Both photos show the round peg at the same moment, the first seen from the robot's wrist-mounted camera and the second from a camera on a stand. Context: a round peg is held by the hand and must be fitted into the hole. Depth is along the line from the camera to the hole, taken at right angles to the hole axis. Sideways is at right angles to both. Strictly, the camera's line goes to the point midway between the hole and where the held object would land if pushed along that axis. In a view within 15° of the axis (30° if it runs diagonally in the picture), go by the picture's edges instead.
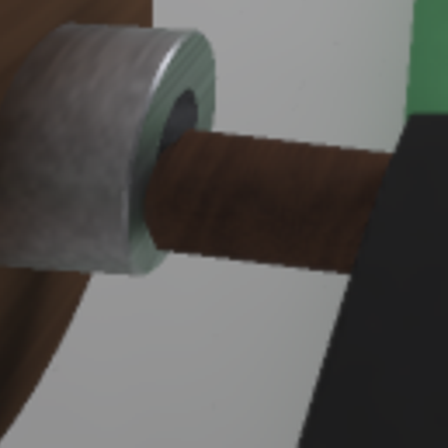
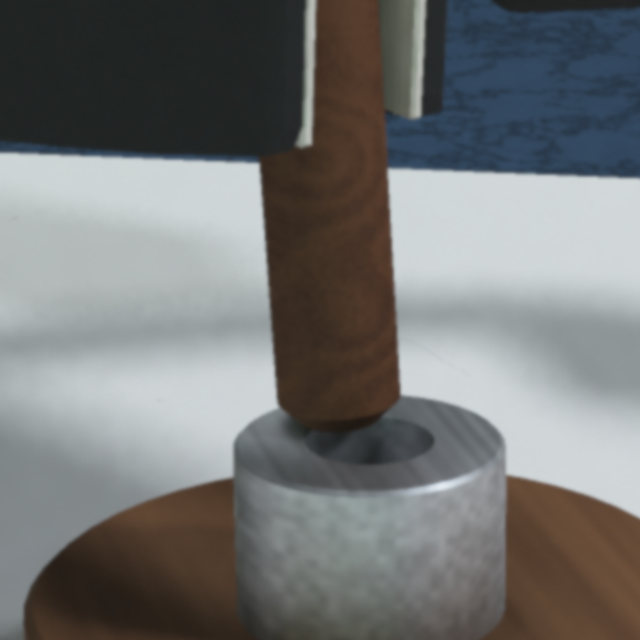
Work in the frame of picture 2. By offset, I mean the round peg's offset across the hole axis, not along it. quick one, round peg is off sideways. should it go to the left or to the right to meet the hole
to the right

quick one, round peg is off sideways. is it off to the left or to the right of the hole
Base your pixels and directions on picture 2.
to the left

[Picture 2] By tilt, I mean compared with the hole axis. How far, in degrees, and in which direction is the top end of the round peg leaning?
3° to the left

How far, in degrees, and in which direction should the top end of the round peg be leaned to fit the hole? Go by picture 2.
3° to the right

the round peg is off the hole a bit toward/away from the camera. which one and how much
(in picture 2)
away, 4 mm
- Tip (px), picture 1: [159, 185]
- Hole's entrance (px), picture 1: [177, 145]
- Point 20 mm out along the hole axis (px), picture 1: [362, 157]
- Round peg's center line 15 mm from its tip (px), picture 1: [304, 203]
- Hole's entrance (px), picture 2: [369, 440]
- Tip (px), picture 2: [340, 417]
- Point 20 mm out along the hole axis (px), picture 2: [367, 203]
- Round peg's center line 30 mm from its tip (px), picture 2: [316, 62]
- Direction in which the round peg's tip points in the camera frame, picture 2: [0.03, 0.92, 0.39]
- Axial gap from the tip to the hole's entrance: 0 mm
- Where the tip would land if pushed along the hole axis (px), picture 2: [340, 421]
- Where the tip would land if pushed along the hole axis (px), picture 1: [156, 185]
